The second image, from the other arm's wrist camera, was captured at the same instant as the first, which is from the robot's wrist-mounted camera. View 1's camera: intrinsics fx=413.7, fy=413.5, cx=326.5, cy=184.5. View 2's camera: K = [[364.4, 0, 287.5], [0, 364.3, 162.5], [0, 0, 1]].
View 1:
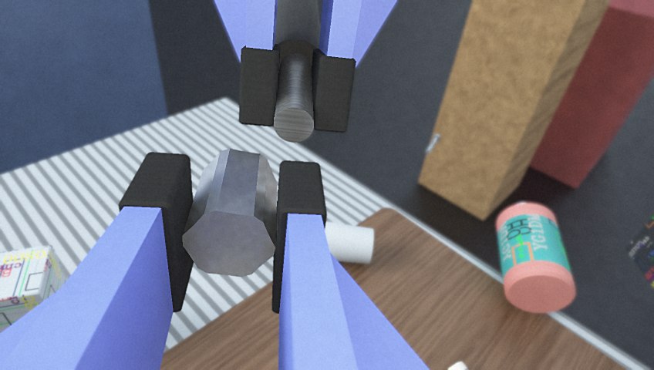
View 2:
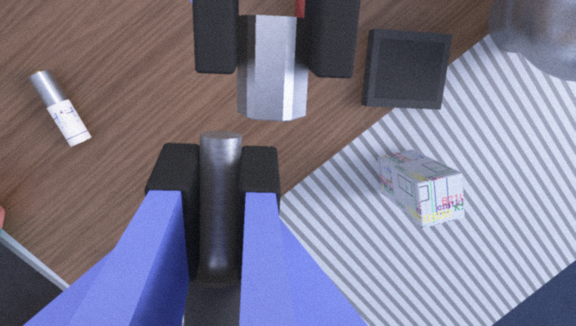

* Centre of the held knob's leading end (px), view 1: x=240, y=179
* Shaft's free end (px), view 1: x=293, y=125
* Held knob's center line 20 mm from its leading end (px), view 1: x=230, y=241
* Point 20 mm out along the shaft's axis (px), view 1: x=292, y=186
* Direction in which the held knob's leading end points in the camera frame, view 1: [-0.08, -0.57, 0.82]
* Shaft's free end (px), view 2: x=221, y=134
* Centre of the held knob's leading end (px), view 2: x=271, y=113
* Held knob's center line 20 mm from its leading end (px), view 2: x=274, y=22
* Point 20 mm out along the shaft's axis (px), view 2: x=222, y=28
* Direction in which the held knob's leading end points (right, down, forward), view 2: [-0.05, 0.94, 0.34]
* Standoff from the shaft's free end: 2.9 mm
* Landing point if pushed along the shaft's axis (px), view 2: x=270, y=126
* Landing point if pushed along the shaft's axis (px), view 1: x=241, y=171
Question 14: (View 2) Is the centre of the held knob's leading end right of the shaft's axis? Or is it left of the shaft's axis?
Right
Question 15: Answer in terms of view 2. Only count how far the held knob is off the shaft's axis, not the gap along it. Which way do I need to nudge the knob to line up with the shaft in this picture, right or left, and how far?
Left, 10.6 mm
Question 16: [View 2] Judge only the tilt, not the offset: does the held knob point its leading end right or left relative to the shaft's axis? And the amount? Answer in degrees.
Right, 2 deg
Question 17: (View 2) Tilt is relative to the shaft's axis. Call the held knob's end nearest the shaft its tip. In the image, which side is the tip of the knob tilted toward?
Right
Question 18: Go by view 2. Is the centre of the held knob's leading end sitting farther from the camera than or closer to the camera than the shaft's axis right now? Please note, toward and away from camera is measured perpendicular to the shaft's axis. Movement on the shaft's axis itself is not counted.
Farther
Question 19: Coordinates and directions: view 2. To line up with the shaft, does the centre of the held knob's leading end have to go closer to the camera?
Yes
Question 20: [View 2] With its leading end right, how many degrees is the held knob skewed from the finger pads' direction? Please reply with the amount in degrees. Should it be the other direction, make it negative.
0
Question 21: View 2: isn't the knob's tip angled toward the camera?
no
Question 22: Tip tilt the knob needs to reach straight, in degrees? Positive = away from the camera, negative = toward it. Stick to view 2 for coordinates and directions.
-4°
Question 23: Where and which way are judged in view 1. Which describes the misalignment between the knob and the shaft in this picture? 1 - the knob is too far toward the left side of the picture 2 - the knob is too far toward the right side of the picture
1
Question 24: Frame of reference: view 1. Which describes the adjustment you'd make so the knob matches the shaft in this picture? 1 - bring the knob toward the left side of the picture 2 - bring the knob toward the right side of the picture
2
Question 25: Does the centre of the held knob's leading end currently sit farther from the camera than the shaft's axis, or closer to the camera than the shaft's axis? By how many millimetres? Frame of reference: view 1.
Farther, 13.4 mm
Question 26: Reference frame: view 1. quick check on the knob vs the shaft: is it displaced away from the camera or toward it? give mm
away from the camera, 13.4 mm
